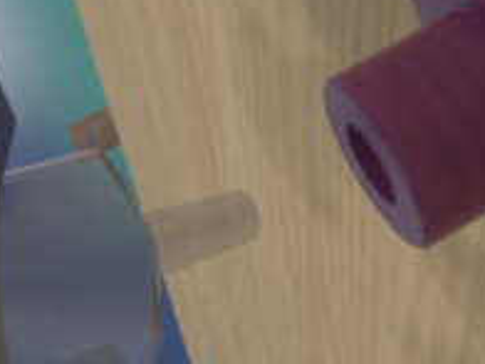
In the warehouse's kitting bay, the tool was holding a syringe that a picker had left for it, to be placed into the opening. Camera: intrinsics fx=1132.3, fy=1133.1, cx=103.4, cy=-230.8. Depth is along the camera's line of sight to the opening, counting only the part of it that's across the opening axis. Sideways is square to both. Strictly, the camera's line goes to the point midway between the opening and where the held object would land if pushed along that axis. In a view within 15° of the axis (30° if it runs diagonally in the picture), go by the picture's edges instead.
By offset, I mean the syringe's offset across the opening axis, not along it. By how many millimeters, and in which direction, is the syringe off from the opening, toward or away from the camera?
24.5 mm away from the camera
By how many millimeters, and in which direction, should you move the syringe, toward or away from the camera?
24.5 mm toward the camera
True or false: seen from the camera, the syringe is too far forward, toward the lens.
False
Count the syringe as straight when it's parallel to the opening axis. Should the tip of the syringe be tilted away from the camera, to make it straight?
No
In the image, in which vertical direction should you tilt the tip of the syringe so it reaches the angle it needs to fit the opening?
Up
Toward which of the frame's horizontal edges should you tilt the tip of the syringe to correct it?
Toward the top edge
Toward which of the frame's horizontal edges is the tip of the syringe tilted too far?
Toward the bottom edge
